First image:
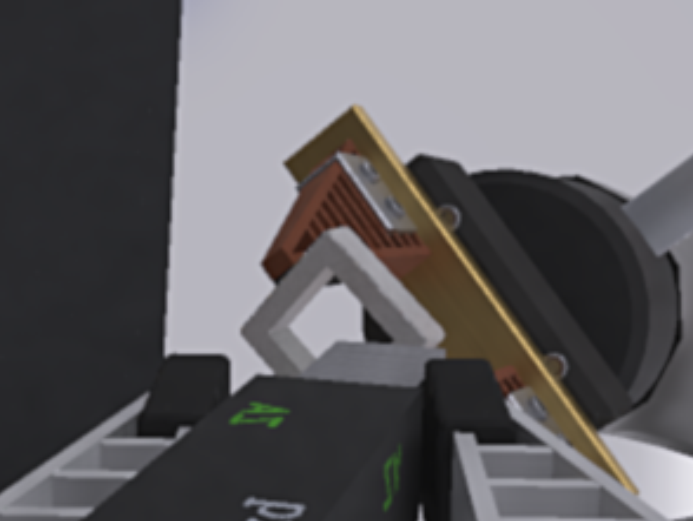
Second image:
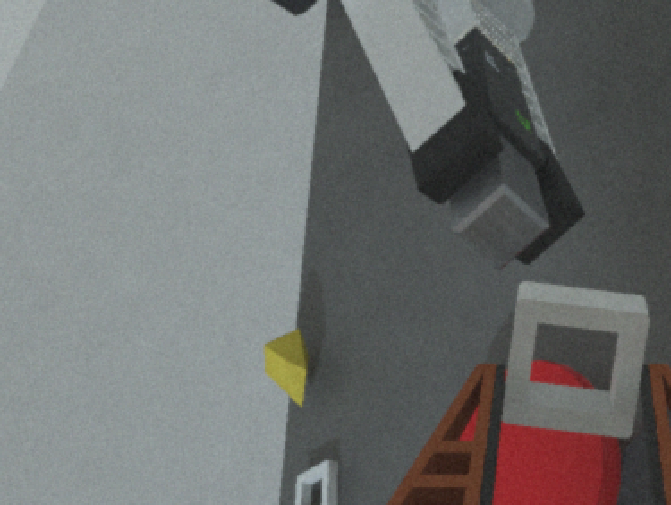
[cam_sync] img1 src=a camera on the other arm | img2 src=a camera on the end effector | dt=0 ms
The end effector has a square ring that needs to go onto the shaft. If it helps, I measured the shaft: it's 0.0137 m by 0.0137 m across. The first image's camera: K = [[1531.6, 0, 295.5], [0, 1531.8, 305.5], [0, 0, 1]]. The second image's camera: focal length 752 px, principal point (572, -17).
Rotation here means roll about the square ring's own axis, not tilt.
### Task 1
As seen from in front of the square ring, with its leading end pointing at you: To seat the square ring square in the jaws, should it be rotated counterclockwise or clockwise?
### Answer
Clockwise
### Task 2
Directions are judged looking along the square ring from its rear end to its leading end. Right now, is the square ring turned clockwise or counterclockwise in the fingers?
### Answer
Clockwise
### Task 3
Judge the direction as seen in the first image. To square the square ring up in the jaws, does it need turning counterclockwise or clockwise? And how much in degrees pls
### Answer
8° clockwise
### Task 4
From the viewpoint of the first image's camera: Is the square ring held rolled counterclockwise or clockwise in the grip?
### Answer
Counterclockwise
